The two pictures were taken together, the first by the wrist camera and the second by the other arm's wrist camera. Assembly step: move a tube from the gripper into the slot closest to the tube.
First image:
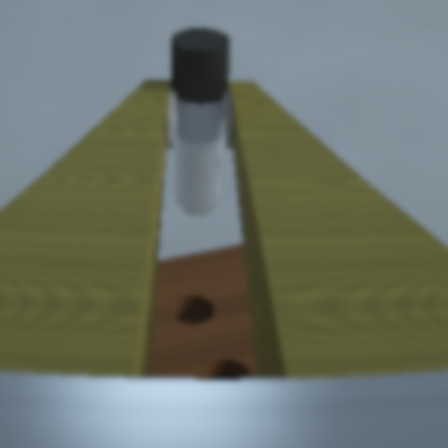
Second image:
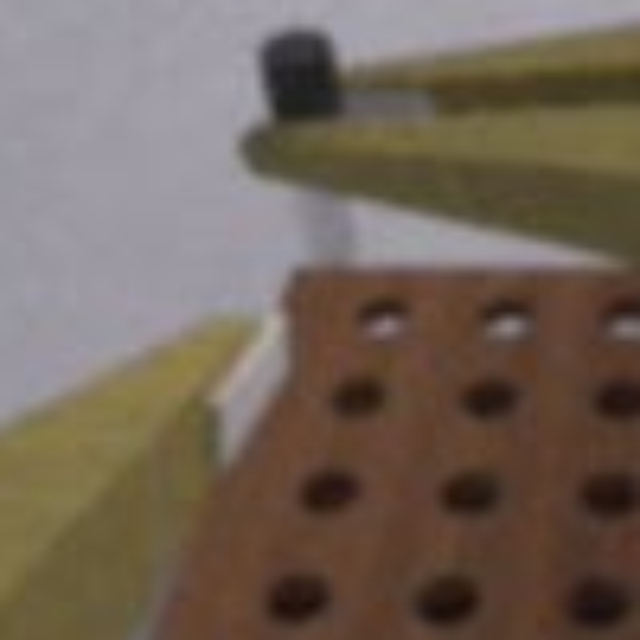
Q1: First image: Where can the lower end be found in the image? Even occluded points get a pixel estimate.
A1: (196, 211)

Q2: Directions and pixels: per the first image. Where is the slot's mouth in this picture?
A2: (193, 309)

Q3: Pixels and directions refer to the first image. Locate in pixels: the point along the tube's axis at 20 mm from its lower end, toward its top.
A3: (198, 123)

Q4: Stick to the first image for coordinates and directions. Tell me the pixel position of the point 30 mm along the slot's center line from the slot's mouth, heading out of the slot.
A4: (194, 196)

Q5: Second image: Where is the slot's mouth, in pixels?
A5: (358, 397)

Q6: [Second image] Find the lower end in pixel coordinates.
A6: (334, 262)

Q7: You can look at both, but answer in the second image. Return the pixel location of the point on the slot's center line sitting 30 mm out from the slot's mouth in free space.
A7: (329, 244)

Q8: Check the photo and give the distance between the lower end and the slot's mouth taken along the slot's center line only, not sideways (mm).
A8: 26.4

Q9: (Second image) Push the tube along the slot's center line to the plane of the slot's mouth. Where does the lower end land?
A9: (358, 395)

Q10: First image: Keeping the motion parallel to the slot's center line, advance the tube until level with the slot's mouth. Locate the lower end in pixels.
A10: (194, 309)

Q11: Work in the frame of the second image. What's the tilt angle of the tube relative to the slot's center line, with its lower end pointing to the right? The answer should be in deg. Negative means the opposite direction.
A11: 0

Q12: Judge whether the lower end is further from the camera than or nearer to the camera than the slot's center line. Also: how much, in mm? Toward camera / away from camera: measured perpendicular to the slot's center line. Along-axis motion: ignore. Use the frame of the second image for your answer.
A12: 0.4 mm further
